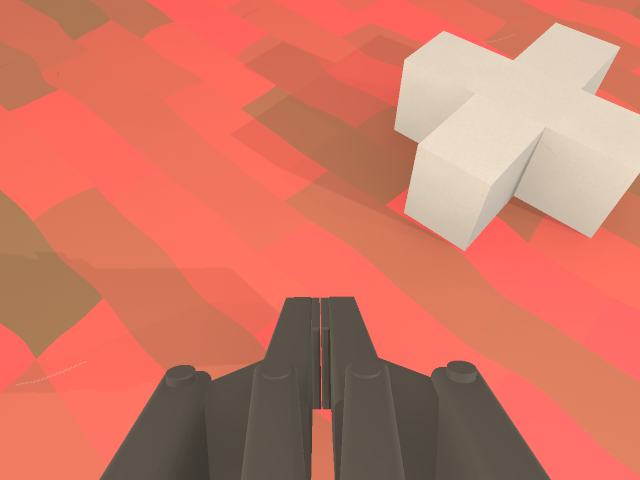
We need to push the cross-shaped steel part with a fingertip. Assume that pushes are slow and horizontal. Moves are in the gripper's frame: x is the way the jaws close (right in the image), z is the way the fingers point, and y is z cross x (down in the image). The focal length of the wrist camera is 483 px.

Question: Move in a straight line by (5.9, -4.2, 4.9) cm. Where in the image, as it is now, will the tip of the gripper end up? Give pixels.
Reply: (495, 149)

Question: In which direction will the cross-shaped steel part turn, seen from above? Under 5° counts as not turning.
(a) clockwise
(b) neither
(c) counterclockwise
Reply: b

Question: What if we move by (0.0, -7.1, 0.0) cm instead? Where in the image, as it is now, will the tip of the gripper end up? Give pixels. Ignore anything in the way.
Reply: (315, 30)

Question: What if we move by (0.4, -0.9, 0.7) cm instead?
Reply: (334, 288)

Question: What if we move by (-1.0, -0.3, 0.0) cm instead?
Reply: (279, 323)
